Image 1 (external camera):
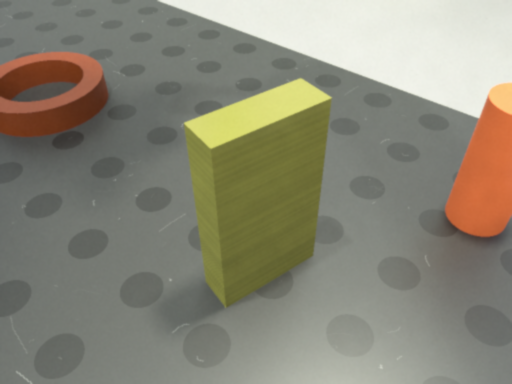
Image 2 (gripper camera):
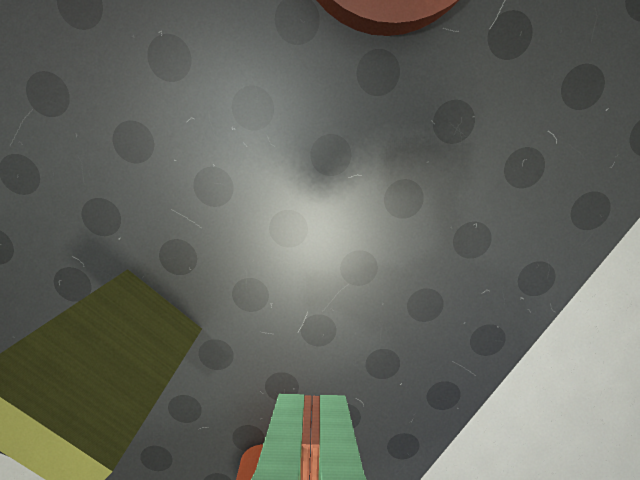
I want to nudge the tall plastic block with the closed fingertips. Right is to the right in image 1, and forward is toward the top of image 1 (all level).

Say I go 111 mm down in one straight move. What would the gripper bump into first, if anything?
Nothing
